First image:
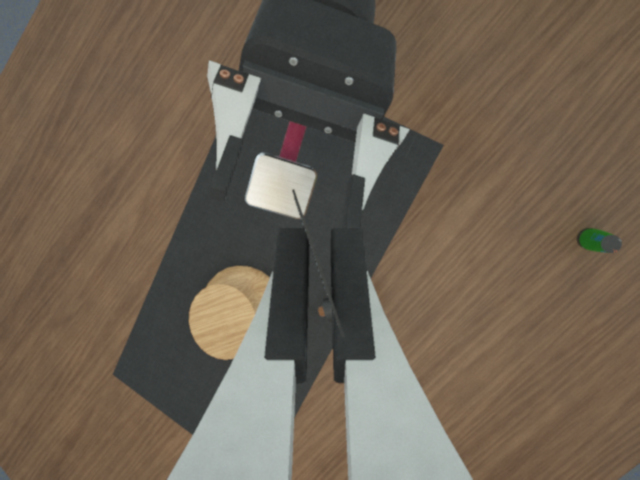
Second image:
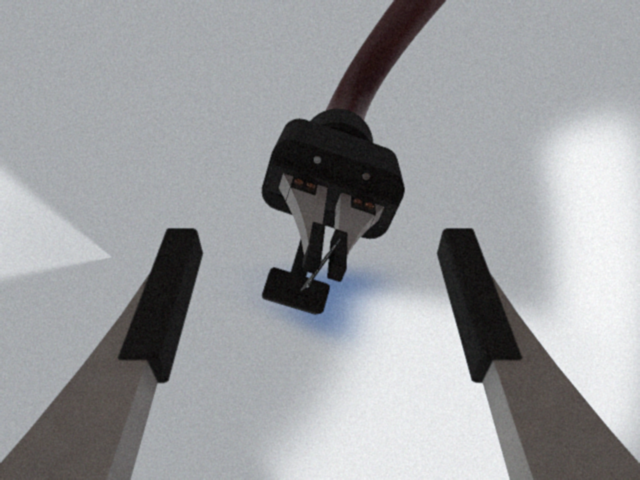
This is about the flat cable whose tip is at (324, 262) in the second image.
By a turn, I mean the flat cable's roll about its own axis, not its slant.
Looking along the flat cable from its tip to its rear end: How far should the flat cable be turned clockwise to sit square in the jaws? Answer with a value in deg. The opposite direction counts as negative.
-19
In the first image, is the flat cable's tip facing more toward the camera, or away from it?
Away
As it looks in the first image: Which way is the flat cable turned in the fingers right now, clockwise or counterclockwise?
Counterclockwise
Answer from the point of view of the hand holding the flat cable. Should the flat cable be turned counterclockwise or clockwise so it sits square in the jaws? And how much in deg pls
19° clockwise
